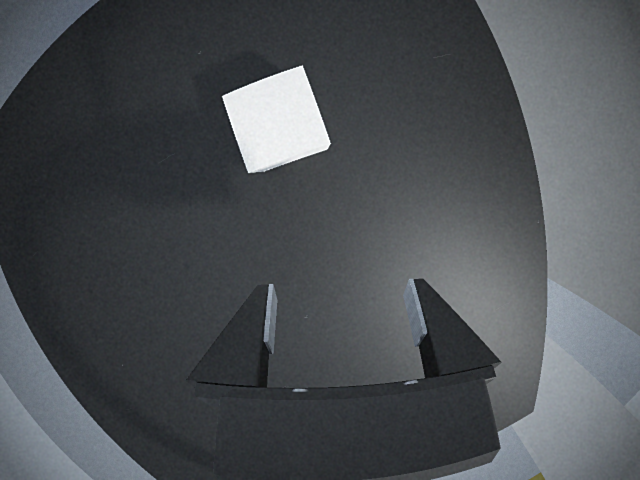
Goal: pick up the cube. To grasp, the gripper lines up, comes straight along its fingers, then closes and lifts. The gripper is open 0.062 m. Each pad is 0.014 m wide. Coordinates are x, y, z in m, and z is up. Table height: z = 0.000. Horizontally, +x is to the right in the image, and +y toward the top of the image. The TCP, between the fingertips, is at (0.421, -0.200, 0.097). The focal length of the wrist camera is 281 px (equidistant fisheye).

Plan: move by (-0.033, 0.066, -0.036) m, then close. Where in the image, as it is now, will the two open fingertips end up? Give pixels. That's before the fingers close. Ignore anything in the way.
(224, 153) and (334, 147)

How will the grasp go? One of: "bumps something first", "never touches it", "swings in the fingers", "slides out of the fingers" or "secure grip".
never touches it

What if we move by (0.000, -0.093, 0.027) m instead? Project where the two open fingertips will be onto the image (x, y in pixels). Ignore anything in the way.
(283, 453) and (392, 448)

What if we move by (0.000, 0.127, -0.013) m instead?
(277, 32) and (401, 33)

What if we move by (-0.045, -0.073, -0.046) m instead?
(230, 351) and (313, 352)

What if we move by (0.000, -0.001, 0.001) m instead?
(274, 293) and (405, 288)
